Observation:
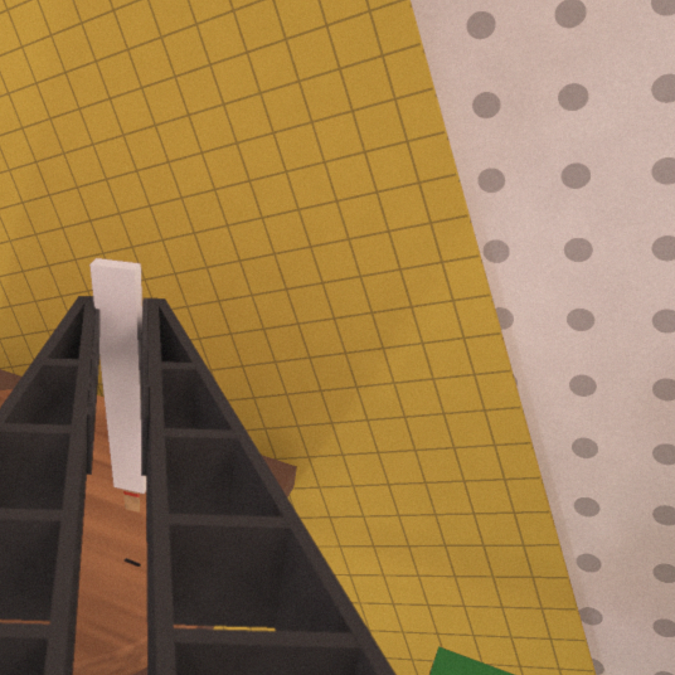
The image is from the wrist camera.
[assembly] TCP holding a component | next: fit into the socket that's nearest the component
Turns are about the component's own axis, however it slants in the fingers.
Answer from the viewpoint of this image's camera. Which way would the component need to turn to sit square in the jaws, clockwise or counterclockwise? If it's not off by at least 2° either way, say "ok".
Counterclockwise
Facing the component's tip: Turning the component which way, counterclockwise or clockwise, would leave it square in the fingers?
Clockwise
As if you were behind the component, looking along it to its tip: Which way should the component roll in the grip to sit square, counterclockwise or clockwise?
Counterclockwise
